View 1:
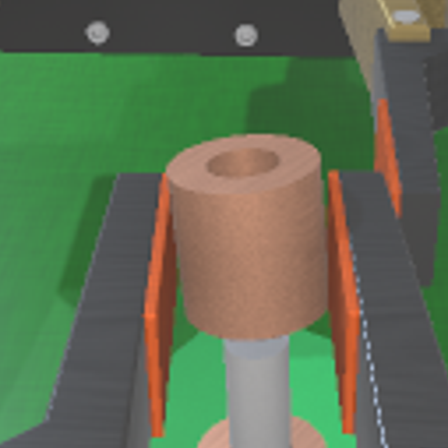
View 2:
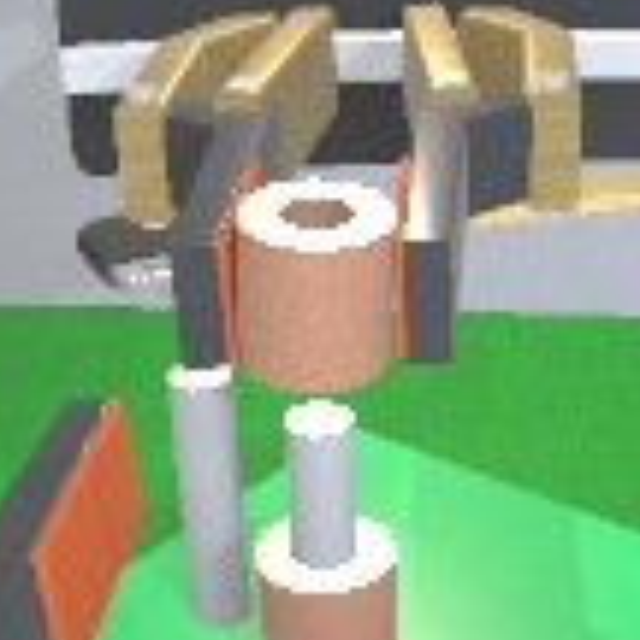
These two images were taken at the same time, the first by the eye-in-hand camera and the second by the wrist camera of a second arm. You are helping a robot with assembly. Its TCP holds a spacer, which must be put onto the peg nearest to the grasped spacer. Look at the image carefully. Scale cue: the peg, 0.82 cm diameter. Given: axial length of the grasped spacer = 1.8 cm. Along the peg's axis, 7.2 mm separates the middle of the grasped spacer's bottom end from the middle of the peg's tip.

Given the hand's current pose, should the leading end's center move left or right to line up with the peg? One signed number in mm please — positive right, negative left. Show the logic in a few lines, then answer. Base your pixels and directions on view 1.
Leading end at (257, 303), peg at (256, 339)
Gap along the axis ≈ 7.2 mm
Pushed straight on, it lands at (259, 351)
Its miss has a component of 3.2 px right
Scale that way ≈ 8.03 px/mm
Offset = 3.2 / 8.03 = 0.4 mm
So: -0.4
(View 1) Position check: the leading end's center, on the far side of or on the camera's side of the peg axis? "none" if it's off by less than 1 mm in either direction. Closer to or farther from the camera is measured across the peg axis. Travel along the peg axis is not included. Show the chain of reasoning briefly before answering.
View 1: leading end at (257, 303), peg at (256, 339)
View 2: leading end at (314, 354), peg at (318, 419)
Let g be the gap along the axis, d the offset away from view 1's camera, and s the offset to the right in view 1
s ≈ 0.4 mm
In view 1 it looks 4.2 mm out along the axis: 0.81 g + 0.59 d = 4.2
In view 2 it looks 7.6 mm out along the axis: 0.88 g - 0.48 d + 0.04 s = 7.6
Solving: g = 7.1 mm, d = -2.7 mm
So: camera's side
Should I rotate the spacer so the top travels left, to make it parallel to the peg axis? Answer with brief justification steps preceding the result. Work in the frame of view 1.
Leading end at (257, 303)
10 mm back along its center line: (250, 229)
If it were straight, that would be at (254, 232)
The difference has a component of 4.4 px left
At about 8.58 px/mm, that's 4.4 / 8.58 = 0.5 mm
Its top leans asin(0.5 / 10) = 3° that way, so its leading end points right
So: no
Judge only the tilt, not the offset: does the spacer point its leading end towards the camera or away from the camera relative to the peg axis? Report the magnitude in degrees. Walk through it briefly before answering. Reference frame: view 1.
Leading end at (257, 303)
10 mm back along its center line: (250, 229)
If it were straight, that would be at (254, 232)
The difference has a component of 4.1 px away from the camera
At about 4.41 px/mm, that's 4.1 / 4.41 = 0.9 mm
Its top leans asin(0.9 / 10) = 5° that way, so its leading end points towards the camera
So: towards, 5°
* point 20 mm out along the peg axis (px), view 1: (249, 200)
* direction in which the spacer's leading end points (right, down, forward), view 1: [0.08, 0.90, 0.43]
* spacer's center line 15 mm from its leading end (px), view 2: (315, 240)
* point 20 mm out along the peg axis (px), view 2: (312, 262)
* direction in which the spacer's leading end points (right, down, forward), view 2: [-0.10, 0.81, 0.57]
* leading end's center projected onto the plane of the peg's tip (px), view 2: (316, 408)
